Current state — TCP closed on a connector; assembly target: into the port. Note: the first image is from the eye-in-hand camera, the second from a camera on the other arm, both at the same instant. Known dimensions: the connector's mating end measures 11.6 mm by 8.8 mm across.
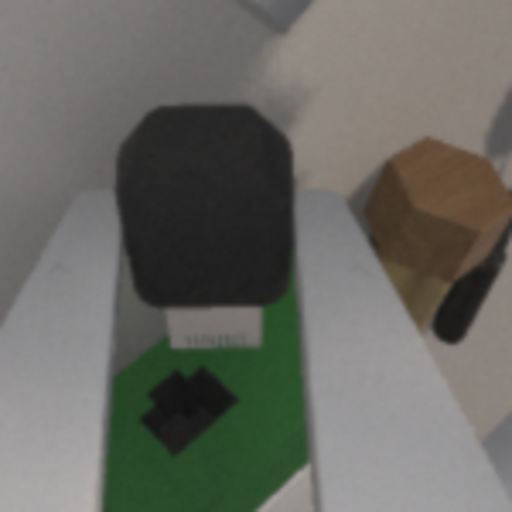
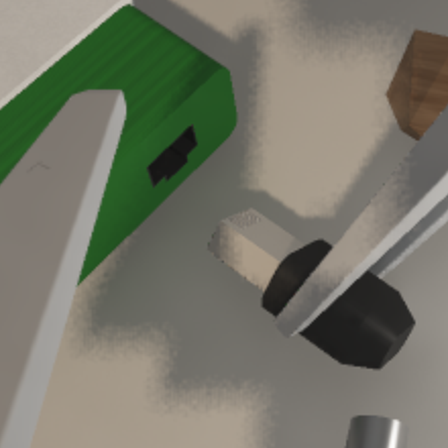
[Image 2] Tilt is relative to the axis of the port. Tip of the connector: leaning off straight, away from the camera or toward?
Toward
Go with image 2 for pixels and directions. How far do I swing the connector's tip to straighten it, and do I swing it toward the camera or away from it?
2.5°, away from the camera
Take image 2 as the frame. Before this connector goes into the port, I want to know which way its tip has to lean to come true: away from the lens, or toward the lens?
Away from the lens
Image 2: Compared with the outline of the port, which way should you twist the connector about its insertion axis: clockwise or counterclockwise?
Twist it counterclockwise.
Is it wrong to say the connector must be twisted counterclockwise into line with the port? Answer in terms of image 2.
No
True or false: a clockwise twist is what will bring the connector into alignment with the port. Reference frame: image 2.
False
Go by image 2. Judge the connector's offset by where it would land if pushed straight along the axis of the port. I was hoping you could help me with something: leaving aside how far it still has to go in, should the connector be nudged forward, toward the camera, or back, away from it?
back
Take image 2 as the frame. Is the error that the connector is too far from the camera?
No
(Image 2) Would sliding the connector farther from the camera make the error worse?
No
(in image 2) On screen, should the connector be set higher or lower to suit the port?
higher
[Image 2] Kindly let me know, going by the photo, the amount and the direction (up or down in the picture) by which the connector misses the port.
Down, 4.9 mm
